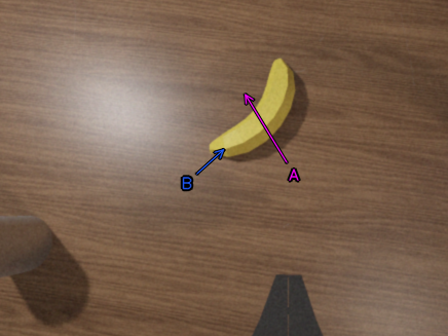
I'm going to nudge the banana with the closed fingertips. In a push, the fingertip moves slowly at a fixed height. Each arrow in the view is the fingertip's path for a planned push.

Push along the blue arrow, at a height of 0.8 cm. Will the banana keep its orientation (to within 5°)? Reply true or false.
true
